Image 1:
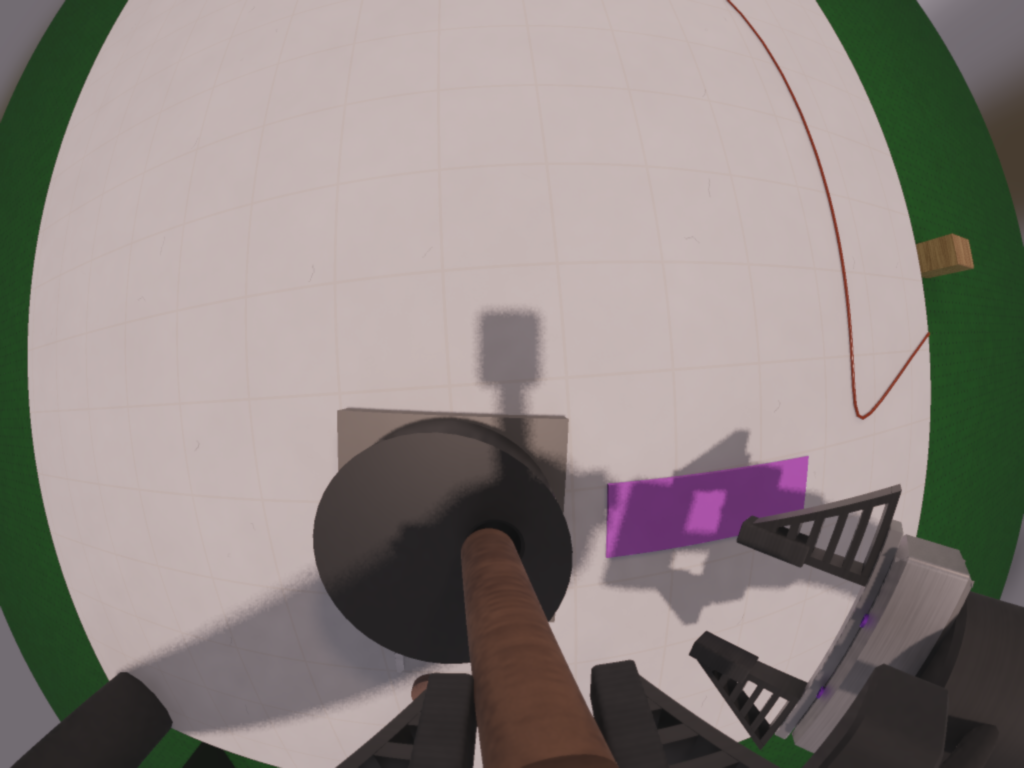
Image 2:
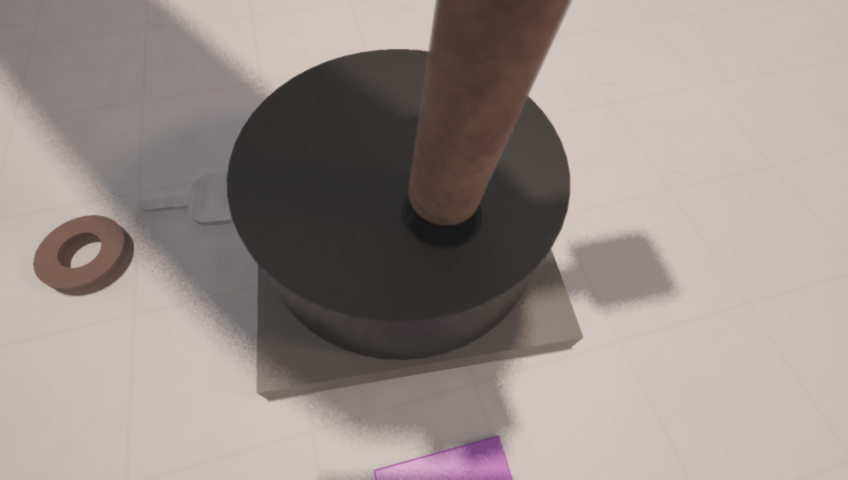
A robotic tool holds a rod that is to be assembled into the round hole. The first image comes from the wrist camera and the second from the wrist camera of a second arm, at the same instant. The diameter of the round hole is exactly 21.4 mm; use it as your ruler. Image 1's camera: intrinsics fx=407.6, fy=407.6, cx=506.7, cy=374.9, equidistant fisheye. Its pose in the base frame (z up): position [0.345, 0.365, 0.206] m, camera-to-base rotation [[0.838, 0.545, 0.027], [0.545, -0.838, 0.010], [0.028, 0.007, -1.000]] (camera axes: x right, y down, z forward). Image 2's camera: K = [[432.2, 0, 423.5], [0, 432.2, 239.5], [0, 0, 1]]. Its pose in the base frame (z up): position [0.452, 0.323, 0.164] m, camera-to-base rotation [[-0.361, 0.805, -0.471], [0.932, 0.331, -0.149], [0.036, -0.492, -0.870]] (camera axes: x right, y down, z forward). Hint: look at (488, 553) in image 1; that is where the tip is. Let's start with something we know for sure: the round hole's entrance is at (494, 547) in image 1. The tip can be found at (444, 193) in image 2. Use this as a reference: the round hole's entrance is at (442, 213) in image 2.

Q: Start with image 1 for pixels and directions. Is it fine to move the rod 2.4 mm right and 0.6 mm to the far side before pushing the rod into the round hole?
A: No. Swing the rod's back end 6° left and 3° to the far side, pivoting on its tip. Then make that move, and guide it straight in.
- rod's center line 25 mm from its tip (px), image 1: (495, 581)
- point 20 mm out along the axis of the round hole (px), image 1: (494, 570)
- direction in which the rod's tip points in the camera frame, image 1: [-0.13, 0.04, 0.99]
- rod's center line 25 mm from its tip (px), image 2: (459, 140)
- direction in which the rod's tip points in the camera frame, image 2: [-0.11, 0.40, 0.91]
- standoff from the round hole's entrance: 7.3 mm
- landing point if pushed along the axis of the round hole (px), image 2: (442, 207)
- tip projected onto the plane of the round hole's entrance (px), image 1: (488, 545)

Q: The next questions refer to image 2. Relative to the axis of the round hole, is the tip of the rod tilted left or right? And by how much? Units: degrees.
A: left, 5°
